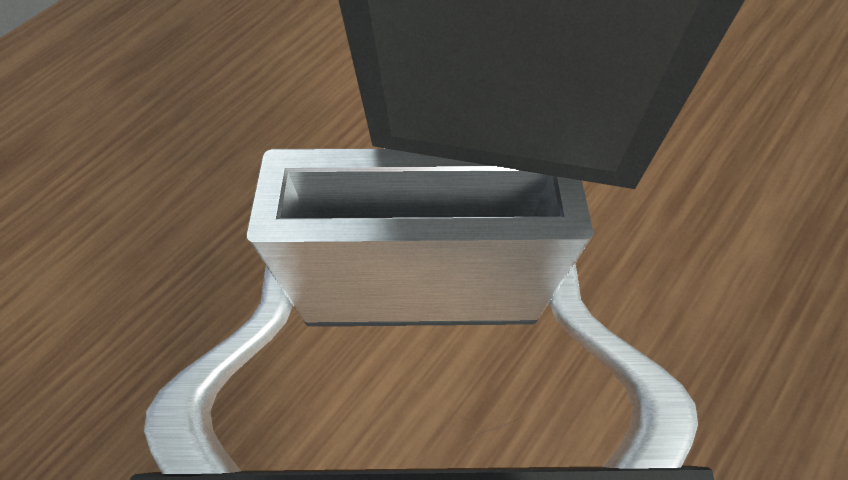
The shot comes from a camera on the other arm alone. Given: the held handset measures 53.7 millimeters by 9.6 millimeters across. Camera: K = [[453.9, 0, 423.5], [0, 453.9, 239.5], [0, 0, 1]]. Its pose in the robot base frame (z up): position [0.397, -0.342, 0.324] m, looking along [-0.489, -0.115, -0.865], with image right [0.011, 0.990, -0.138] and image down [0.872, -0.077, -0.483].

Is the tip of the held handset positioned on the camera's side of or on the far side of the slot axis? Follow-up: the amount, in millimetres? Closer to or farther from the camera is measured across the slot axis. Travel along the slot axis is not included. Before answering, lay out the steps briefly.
Tip at (500, 151), slot at (420, 191)
Gap along the axis ≈ 1.8 mm
Pushed straight in, it lands at (499, 157)
Its miss has a component of 43.1 px away from the camera
Scale that way ≈ 3.81 px/mm
Offset = 43.1 / 3.81 = 11.3 mm
Answer: 11.3 mm to the far side
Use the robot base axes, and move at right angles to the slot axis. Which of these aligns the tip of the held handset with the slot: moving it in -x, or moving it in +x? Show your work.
Move right ≈ -15.6 mm, along [0.14, 0.98, -0.14]
Move away from the camera ≈ -11.3 mm, along [-0.99, 0.14, -0.02]
x: -15.6 × 0.14 + -11.3 × -0.99 = 9.0 mm
Answer: +x
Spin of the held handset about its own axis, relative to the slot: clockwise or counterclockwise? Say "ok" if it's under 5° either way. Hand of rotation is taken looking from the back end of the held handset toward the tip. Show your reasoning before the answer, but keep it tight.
Across its tip, its midline runs from (383, 133) to (630, 171)
Matched to the slot, that would run from (378, 157) to (626, 145)
So it's rolled about 15° clockwise
Answer: Clockwise
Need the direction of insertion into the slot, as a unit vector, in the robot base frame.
[0.00, -0.14, -0.99]
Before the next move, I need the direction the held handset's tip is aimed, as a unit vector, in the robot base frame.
[0.01, -0.08, -1.00]
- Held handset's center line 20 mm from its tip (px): (511, 74)
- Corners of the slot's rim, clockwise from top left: (287, 170), (552, 168), (561, 214), (279, 216)
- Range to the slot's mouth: 9.3 cm
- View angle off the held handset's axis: 41°
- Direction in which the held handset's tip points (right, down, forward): [0.06, 0.49, 0.87]
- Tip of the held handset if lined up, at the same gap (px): (420, 186)
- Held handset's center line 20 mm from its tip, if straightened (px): (518, 74)
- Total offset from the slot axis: 19.2 mm
